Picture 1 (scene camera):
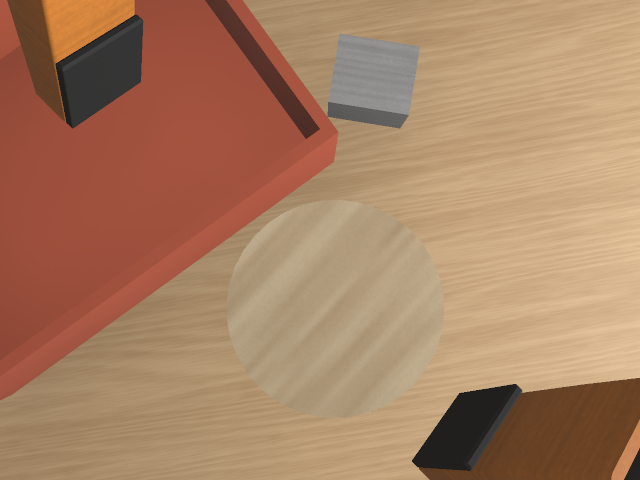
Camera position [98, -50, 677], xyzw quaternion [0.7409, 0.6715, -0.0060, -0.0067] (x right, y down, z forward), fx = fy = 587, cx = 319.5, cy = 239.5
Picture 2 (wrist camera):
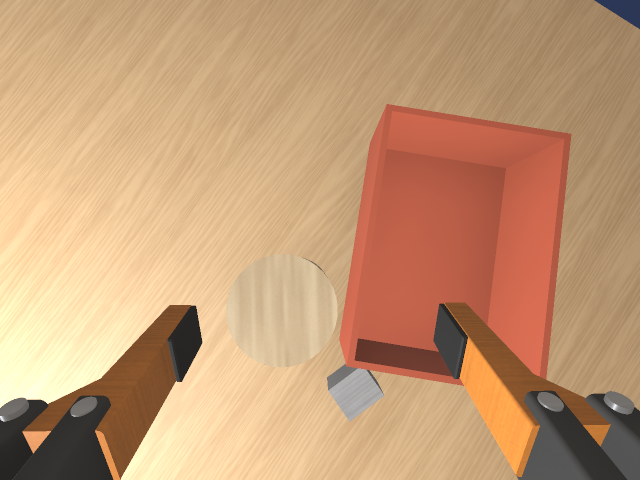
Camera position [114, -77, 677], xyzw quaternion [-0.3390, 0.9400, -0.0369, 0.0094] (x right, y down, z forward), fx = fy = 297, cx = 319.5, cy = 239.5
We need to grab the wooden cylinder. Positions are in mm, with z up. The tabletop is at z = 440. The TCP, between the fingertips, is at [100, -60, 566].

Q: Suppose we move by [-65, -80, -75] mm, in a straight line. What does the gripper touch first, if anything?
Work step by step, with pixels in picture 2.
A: Path of the gripper's tip: [318, 323] to [480, 265]
Height above the table: 126 mm to 51 mm
After 56 mm, a finger hits the wooden cylinder at [316, 305].
Answer: The wooden cylinder
